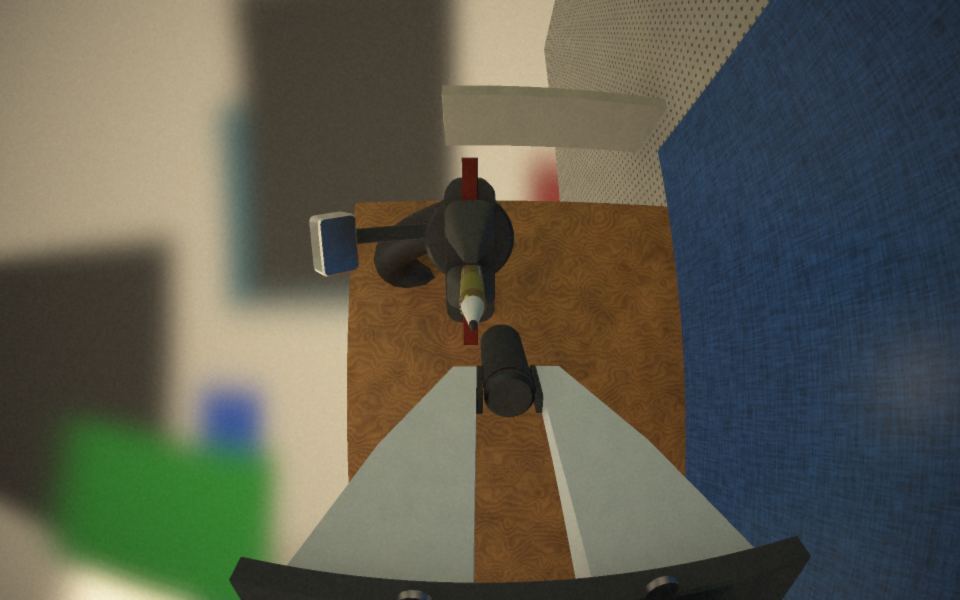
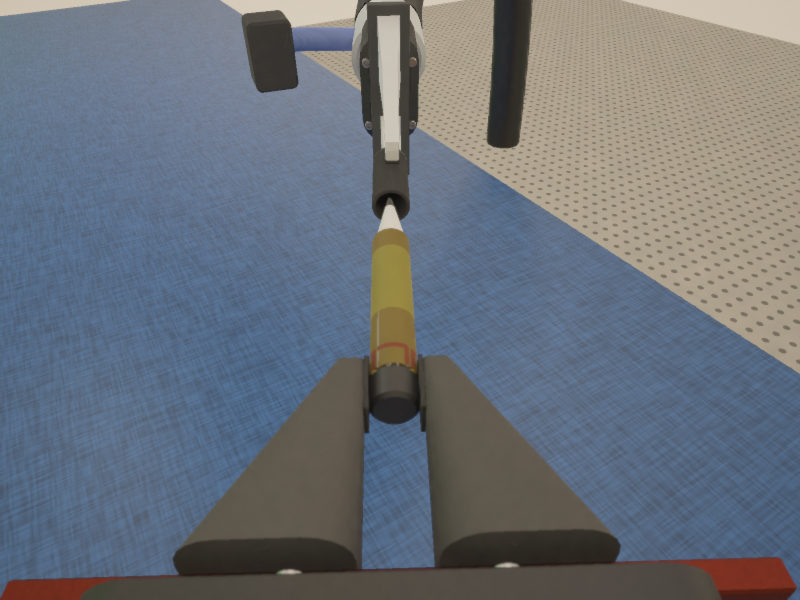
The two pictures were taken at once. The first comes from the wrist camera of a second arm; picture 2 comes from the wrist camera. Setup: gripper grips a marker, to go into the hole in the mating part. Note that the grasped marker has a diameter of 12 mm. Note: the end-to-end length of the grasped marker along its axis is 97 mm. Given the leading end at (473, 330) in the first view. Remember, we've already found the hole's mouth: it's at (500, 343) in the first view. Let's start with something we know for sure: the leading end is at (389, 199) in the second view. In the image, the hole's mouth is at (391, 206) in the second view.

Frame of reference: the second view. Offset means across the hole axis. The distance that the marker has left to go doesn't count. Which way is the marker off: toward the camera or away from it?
Toward the camera, 9.8 mm.
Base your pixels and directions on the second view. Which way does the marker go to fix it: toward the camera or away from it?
Away from the camera, 9.8 mm.
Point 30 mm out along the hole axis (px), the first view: (495, 314)
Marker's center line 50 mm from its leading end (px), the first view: (472, 292)
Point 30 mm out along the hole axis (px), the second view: (392, 251)
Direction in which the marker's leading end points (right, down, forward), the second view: [-0.03, -0.64, 0.77]
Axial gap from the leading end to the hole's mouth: 11.1 mm
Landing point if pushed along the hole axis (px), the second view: (389, 184)
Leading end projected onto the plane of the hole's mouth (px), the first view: (473, 342)
